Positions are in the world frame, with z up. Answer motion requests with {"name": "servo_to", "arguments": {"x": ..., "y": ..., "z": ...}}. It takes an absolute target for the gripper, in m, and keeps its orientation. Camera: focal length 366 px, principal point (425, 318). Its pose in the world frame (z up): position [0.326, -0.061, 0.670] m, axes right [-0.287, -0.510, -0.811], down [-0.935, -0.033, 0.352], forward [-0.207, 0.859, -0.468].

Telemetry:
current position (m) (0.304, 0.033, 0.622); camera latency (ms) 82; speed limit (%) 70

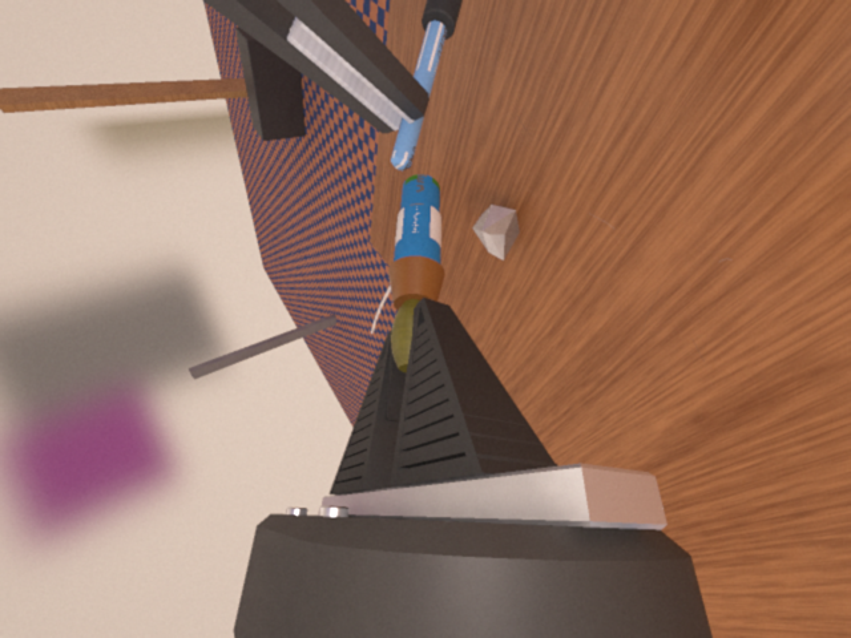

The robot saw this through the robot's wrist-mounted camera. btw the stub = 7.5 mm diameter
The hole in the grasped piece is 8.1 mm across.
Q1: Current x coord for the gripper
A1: 0.304 m
